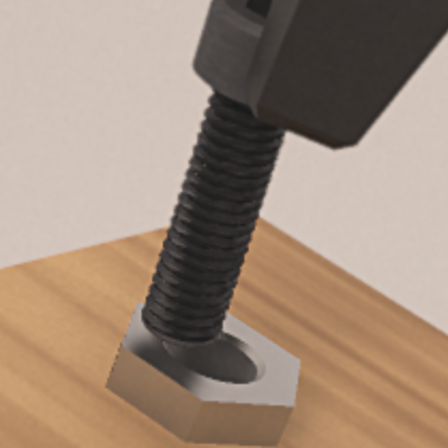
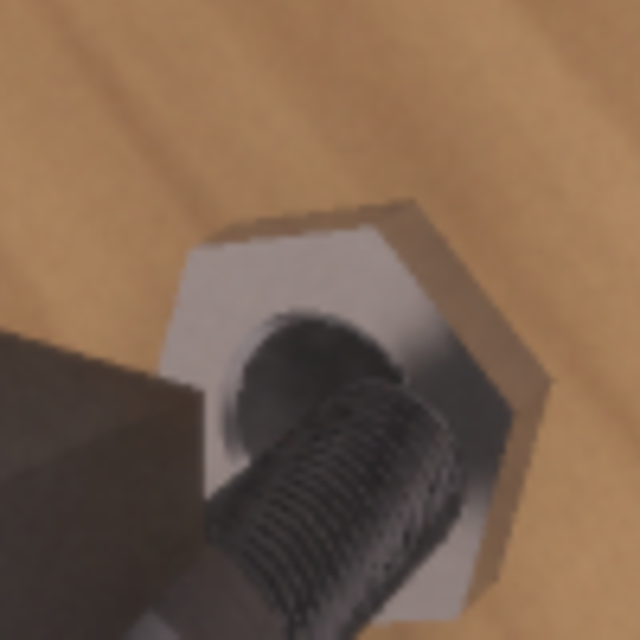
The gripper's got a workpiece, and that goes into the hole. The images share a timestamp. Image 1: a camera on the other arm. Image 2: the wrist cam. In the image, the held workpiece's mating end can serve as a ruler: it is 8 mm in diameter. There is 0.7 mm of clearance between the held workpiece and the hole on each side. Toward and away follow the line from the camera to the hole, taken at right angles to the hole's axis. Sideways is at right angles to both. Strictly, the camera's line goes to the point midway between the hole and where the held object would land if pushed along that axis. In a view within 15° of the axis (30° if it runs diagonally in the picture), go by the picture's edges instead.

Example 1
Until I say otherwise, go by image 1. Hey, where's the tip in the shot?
(179, 327)

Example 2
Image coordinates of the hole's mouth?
(214, 353)

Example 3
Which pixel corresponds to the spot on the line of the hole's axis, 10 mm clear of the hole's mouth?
(249, 267)

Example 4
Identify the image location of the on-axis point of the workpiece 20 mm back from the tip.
(237, 148)

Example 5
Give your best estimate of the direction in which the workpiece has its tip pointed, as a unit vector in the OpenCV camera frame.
[-0.33, 0.85, 0.40]

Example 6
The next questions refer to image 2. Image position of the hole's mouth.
(320, 428)

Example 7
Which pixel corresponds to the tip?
(387, 466)

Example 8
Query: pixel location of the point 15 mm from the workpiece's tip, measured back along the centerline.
(266, 582)

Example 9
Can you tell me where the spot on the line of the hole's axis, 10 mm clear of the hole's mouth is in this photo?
(226, 501)

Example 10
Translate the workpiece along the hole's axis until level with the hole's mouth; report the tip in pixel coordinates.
(401, 454)

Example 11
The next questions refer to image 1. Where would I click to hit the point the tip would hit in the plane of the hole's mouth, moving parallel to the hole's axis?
(173, 342)

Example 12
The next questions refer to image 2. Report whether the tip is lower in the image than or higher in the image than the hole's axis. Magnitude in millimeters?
Lower, 3.1 mm

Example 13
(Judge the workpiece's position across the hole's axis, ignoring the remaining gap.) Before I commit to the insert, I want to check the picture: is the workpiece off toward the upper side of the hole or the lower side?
It's off toward the lower side in the picture.

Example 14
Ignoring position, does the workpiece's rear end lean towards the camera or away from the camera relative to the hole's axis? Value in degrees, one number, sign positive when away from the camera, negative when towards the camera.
-4.0

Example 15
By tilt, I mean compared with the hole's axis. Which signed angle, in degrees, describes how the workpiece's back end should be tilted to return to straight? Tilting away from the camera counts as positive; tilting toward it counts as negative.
+4.0°

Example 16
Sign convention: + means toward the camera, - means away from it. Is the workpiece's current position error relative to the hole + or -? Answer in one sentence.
The error is +.
